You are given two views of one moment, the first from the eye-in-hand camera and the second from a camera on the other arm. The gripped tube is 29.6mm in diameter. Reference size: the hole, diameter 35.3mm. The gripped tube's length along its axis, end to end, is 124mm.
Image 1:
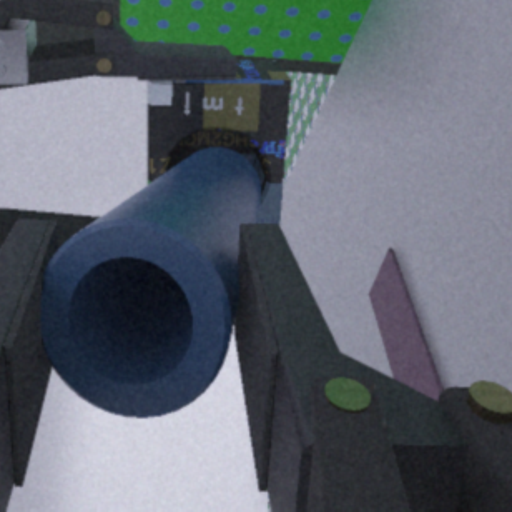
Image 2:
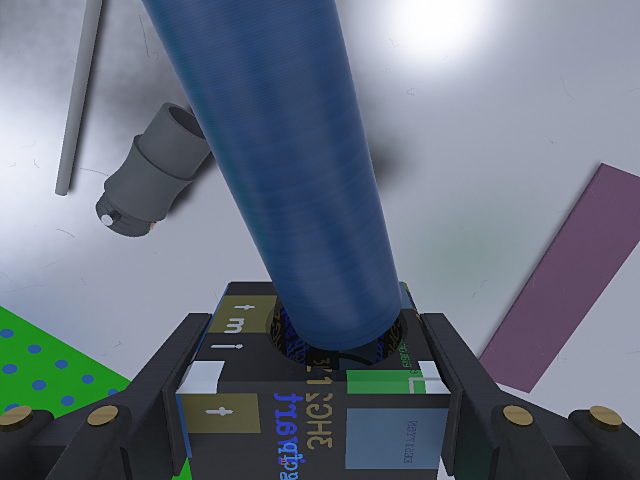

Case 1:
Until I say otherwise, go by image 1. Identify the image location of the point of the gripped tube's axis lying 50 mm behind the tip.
(197, 219)
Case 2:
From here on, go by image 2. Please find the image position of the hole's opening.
(336, 320)
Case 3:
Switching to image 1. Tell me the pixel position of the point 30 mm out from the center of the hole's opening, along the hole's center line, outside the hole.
(223, 218)
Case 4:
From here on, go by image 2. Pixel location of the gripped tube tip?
(345, 304)
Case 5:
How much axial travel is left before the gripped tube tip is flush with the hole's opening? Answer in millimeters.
5 mm
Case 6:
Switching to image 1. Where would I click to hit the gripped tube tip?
(217, 190)
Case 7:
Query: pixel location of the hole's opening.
(216, 178)
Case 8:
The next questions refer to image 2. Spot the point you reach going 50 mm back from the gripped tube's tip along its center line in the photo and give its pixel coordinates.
(283, 121)
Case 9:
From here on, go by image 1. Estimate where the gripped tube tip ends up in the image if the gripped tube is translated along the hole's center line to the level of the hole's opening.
(215, 184)
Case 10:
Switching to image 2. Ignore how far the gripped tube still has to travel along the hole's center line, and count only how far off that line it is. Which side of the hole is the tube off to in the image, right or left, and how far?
Right, 2 mm
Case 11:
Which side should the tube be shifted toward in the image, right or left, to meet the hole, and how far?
Left, 2 mm
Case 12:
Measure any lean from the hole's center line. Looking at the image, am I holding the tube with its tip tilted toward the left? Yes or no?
No
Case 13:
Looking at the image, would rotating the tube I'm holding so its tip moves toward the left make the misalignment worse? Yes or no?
No
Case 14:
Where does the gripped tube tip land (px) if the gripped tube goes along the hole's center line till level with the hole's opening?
(345, 320)
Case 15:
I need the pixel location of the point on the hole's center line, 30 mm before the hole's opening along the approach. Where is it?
(337, 215)
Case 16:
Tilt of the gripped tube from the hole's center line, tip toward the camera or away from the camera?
Away
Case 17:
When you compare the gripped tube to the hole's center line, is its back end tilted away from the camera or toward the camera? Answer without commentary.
Toward
